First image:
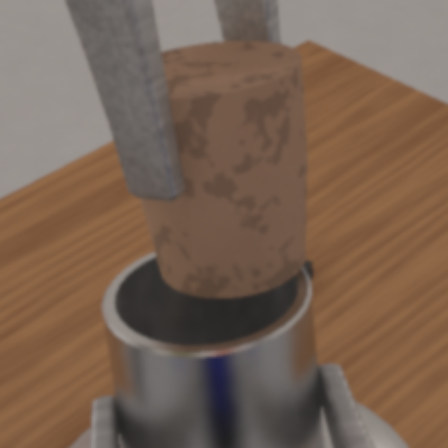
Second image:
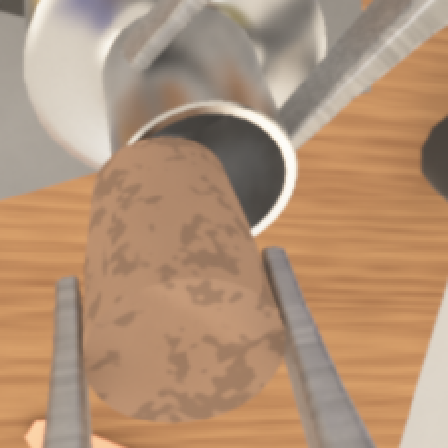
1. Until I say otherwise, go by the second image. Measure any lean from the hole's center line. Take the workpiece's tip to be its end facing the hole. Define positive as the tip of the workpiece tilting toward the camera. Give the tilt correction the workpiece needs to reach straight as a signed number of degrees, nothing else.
-2
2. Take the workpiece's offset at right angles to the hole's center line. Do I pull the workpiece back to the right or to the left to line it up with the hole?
right
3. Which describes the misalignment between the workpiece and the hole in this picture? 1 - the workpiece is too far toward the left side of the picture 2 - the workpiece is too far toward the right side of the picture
1
